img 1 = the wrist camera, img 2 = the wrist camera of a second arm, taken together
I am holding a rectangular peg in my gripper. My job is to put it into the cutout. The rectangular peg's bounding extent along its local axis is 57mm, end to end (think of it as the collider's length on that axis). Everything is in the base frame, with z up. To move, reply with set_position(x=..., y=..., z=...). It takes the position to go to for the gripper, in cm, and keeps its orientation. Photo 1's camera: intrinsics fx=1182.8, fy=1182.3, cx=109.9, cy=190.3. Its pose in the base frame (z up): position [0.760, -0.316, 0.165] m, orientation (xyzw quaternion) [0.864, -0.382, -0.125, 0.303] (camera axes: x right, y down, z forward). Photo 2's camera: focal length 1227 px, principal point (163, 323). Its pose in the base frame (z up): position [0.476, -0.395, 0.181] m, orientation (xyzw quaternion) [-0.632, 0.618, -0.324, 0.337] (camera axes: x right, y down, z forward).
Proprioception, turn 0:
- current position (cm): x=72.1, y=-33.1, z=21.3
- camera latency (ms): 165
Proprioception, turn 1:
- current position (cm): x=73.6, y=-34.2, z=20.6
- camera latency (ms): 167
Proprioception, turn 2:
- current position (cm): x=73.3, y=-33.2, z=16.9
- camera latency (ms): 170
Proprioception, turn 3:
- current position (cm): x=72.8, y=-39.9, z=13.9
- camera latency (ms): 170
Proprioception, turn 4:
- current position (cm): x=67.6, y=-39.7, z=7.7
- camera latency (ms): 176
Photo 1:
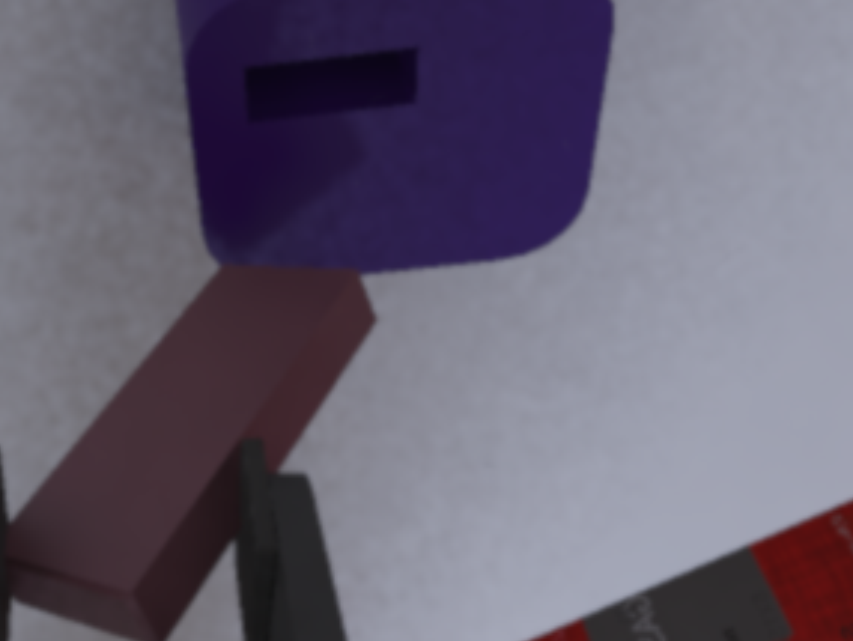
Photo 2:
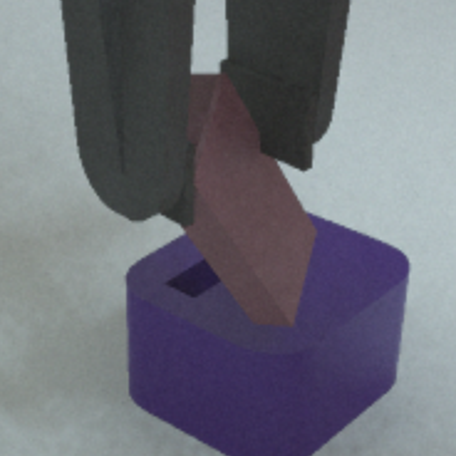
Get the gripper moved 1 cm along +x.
set_position(x=68.6, y=-39.7, z=7.7)
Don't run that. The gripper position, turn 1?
x=73.6, y=-34.2, z=20.6
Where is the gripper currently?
x=67.6, y=-39.7, z=7.7
